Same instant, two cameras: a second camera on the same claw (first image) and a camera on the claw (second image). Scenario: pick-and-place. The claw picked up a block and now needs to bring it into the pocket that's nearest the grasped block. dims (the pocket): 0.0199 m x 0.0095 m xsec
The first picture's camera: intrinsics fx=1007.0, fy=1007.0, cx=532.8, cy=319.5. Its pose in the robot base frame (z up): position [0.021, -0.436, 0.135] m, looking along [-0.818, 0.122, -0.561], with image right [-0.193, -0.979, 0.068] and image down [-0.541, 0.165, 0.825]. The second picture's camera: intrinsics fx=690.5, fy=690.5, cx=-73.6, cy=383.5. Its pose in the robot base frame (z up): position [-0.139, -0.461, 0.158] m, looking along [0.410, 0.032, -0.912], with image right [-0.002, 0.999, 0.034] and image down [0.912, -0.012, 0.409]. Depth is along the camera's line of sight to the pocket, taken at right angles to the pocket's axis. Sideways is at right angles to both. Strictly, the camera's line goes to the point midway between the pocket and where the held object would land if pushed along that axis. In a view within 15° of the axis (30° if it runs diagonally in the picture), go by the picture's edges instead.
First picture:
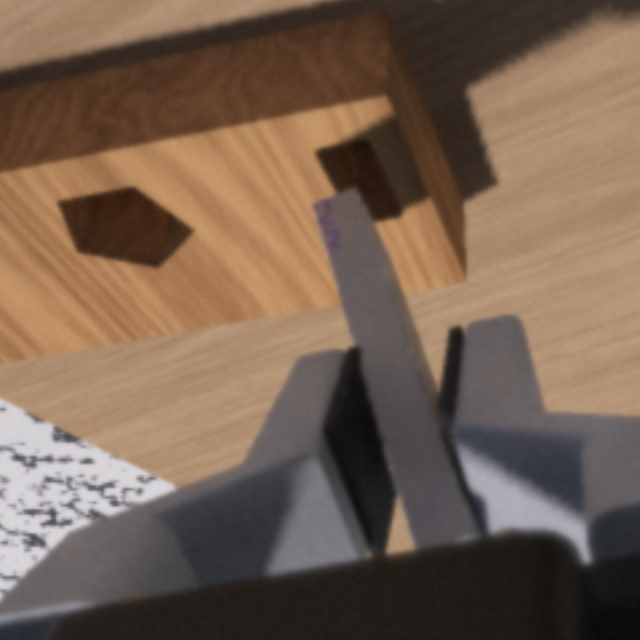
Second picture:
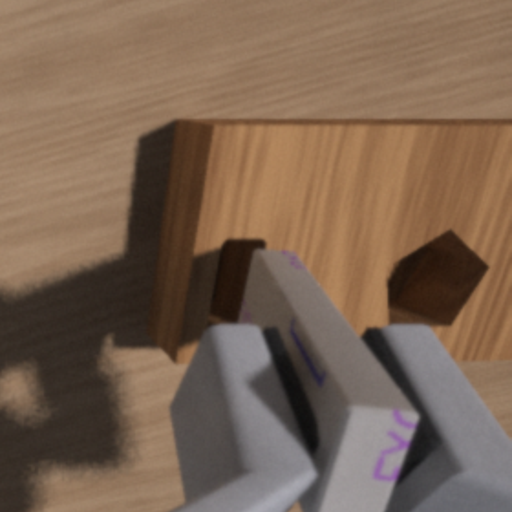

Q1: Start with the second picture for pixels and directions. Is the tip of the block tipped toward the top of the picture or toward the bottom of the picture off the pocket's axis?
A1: Up

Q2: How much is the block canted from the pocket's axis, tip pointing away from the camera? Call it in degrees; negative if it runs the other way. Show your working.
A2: Tip at x=264, y=293
50 mm back along its center line: x=329, y=416
If it were straight, that would be at x=446, y=403
The difference has a component of 67.4 px nearer to the camera
At about 6.26 px/mm, that's 67.4 / 6.26 = 10.8 mm
Its rear end leans asin(10.8 / 50) = 12° that way, so its tip points further from the camera
Answer: +12

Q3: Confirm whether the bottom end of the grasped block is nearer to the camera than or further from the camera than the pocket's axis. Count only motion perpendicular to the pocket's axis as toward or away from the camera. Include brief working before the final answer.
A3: The second picture: tip at x=264, y=293, pocket at x=236, y=285
The first picture: tip at x=352, y=230, pocket at x=361, y=184
Let g be the gap along the axis, d the offset away from the second picture's camera, and s the offset downward in the second picture
s ≈ -1.6 mm
In the second picture it looks 5.2 mm out along the axis: 0.5 g + 0.86 d + 0.01 s = 5.2
In the first picture it looks 7.5 mm out along the axis: 0.74 g - 0.1 d - 0.66 s = 7.5
Solving: g = 8.8 mm, d = 0.9 mm
Answer: Further

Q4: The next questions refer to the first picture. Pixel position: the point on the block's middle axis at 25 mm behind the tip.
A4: x=389, y=342

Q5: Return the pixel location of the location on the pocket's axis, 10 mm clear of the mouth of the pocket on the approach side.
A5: x=359, y=231

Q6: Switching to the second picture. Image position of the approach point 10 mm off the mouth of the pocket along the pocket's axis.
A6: x=258, y=300

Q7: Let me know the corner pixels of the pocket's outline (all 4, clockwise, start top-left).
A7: x=222, y=238, x=268, y=238, x=249, y=330, x=206, y=330

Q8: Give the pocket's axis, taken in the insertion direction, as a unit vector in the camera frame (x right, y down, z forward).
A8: [-0.03, -0.41, 0.91]

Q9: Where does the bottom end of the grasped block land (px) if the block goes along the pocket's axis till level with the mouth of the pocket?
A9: x=244, y=281

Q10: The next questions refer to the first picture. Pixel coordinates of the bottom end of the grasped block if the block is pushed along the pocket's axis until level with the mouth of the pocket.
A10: x=354, y=189
